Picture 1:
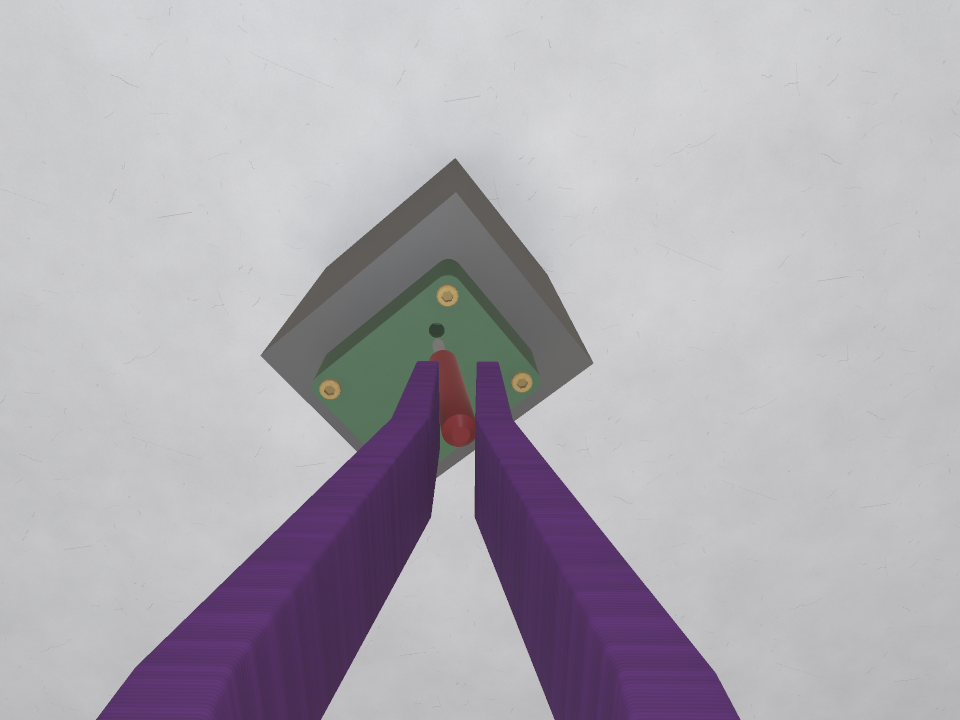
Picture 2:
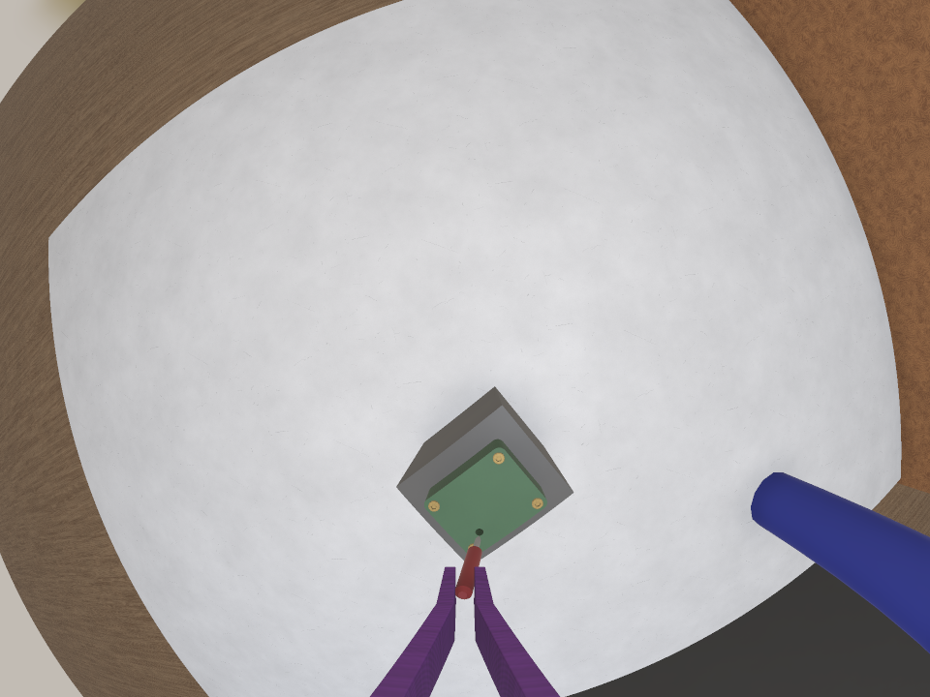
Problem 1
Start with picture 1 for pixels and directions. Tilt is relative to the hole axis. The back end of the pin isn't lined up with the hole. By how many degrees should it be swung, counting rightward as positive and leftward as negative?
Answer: -6°
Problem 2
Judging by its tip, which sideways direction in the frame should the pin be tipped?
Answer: Right
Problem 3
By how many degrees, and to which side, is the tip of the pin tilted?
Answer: 6° to the left
